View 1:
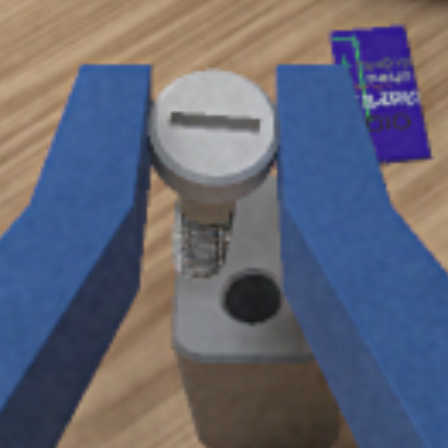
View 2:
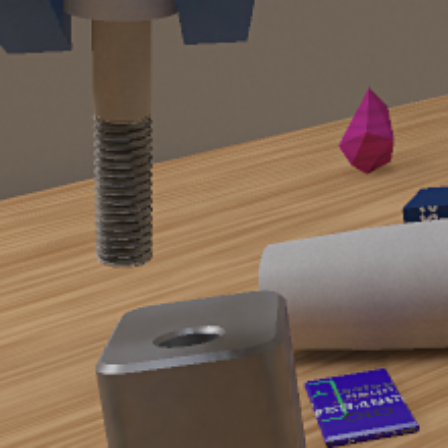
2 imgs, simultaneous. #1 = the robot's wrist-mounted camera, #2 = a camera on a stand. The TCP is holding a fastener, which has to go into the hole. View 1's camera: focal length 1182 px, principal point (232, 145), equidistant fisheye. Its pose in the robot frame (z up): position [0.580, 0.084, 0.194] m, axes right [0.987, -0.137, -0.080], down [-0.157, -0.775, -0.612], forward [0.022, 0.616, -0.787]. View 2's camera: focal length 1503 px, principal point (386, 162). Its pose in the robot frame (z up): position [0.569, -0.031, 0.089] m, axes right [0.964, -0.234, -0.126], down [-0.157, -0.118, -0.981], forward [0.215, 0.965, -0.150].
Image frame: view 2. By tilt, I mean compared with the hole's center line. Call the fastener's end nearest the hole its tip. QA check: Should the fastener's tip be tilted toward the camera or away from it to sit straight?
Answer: The tip should be tilted 11° toward the camera.
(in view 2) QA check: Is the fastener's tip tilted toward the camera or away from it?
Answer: The tip is tilted 11° away from the camera.
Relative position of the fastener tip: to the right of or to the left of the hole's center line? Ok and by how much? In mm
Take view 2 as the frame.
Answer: left, 7.1 mm
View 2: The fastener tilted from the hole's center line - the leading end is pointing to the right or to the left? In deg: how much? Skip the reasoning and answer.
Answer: left, 8°
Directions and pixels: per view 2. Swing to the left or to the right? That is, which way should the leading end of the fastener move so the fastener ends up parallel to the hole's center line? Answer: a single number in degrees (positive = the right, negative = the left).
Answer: 8
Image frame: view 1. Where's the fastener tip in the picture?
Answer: (198, 256)
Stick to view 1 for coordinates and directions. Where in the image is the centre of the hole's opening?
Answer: (253, 296)
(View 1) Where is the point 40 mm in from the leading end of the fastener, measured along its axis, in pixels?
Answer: (214, 127)
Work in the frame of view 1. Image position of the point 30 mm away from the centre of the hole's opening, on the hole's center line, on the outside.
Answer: (238, 182)
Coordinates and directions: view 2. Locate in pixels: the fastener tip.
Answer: (124, 258)
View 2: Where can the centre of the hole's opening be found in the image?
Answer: (188, 336)
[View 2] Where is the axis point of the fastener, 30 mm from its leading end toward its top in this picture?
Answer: (121, 47)
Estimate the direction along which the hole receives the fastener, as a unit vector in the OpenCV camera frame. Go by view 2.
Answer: [0.13, 0.98, 0.15]
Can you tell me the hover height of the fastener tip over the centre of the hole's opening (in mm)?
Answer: 12.5 mm
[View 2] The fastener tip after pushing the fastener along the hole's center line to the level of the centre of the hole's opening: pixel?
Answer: (138, 344)
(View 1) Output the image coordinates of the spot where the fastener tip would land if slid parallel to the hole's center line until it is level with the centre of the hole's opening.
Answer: (207, 299)
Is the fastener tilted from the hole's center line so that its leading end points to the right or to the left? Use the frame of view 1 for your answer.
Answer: left
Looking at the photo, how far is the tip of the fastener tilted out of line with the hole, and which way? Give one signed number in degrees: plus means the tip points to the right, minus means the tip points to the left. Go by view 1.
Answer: -7°
